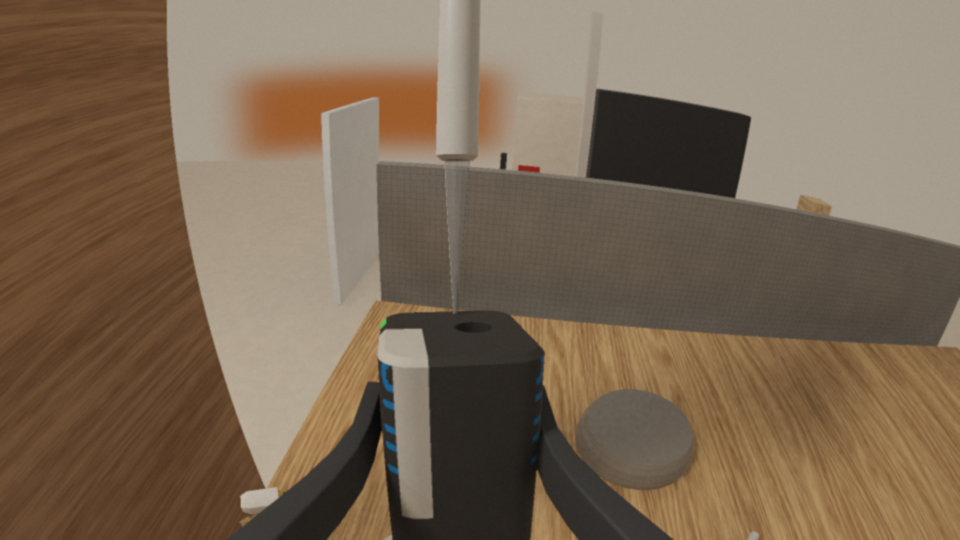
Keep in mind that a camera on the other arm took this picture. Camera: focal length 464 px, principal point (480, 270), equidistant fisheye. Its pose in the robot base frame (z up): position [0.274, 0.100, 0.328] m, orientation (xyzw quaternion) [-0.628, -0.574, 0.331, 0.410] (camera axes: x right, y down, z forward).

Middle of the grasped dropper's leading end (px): (455, 313)
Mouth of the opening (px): (473, 327)
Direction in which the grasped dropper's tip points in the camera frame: [-0.01, 0.99, 0.16]
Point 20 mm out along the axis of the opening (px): (474, 226)
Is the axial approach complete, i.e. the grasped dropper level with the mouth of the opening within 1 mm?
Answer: Yes
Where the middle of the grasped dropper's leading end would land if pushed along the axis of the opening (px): (455, 314)
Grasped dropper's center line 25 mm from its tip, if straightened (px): (456, 199)
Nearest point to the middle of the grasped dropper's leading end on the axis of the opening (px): (473, 326)
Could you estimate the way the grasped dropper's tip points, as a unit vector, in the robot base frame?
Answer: [0.30, 0.00, -0.95]
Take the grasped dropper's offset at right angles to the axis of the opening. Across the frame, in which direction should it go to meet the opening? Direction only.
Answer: right
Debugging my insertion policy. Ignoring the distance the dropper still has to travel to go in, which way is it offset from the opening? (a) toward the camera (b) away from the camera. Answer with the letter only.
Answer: b
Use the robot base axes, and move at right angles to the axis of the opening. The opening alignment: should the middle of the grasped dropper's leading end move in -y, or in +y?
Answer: +y
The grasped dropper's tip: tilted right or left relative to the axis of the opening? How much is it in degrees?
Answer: 0 deg
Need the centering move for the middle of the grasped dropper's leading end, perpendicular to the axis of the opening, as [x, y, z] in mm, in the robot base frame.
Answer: [10.3, 2.7, 3.3]
